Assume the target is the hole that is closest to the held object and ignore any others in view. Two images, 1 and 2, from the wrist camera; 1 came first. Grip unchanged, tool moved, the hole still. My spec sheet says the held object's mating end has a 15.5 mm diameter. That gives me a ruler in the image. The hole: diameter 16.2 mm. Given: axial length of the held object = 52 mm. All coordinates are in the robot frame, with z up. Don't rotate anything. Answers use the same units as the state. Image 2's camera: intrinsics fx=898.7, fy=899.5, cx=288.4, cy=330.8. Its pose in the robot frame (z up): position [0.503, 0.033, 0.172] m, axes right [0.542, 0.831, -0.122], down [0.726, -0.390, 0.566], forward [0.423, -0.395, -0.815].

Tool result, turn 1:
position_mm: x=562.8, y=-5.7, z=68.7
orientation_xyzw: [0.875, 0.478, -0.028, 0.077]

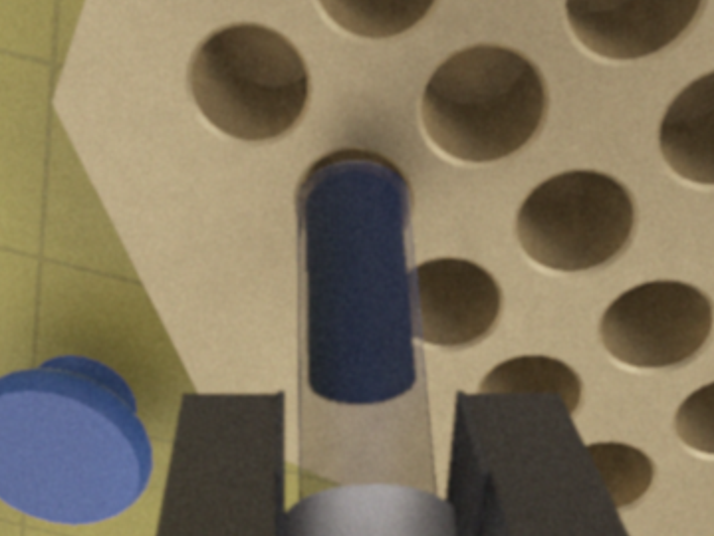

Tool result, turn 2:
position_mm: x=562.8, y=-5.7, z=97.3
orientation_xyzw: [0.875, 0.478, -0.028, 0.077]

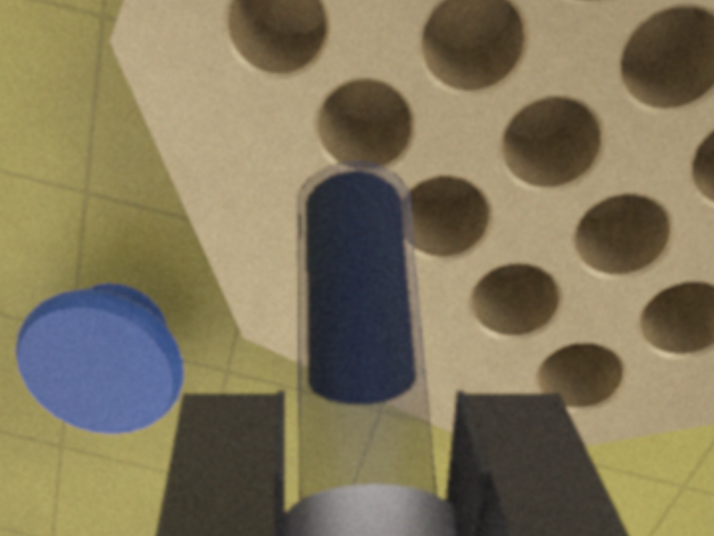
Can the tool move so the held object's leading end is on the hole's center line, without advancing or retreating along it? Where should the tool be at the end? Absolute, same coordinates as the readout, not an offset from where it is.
x=566.0, y=-7.8, z=97.3
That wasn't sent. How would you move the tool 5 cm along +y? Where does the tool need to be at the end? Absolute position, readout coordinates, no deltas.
x=562.8, y=44.3, z=97.3
